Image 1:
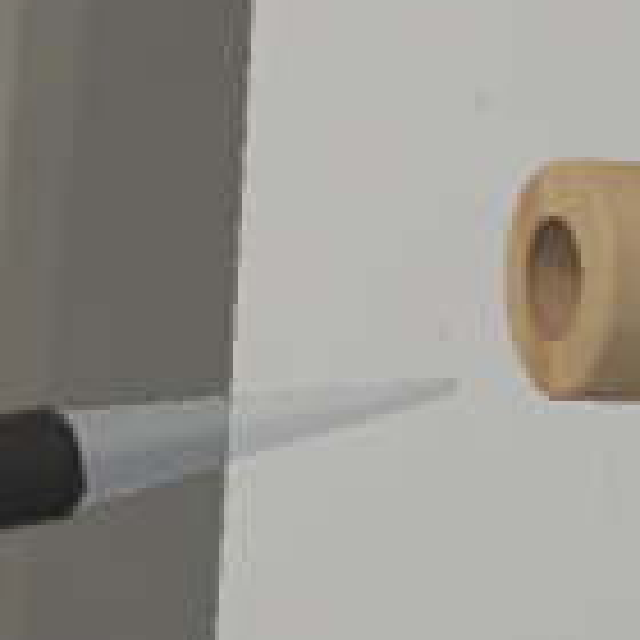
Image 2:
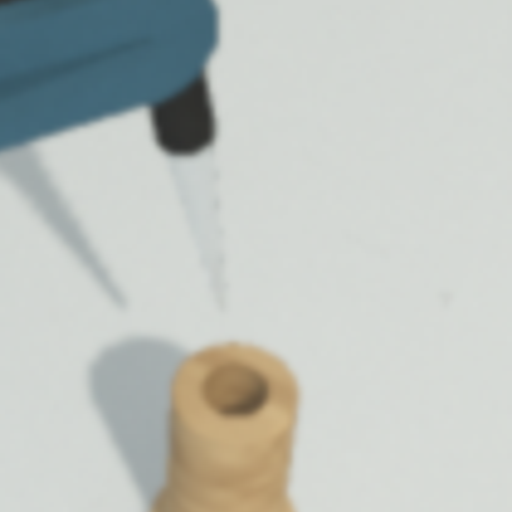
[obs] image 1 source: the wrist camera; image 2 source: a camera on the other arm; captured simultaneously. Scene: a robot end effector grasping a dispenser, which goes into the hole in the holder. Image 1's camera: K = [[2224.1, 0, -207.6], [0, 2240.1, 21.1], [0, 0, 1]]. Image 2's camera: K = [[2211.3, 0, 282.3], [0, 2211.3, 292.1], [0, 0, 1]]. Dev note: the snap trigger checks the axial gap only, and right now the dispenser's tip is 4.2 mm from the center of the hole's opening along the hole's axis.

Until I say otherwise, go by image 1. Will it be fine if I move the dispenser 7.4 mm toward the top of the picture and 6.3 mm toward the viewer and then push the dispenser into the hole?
No. Swing the dispenser's back end 12° toward the top of the picture and 3° away from the viewer, pivoting on its leading end. Then make that move, and slide it straight in.
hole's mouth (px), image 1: (553, 278)
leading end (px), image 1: (453, 384)
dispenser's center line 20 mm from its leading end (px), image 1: (182, 437)
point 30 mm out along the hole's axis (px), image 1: (115, 260)
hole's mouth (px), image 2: (235, 390)
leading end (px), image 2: (222, 308)
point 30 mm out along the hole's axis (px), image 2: (249, 228)
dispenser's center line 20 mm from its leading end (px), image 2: (198, 191)
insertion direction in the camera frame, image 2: [-0.07, 0.64, 0.76]
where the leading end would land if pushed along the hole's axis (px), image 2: (221, 330)
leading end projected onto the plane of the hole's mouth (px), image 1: (512, 386)
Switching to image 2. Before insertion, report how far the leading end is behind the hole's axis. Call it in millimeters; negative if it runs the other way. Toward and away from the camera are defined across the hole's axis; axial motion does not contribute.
9.4
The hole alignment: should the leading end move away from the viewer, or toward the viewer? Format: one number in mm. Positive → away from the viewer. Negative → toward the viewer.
-9.4
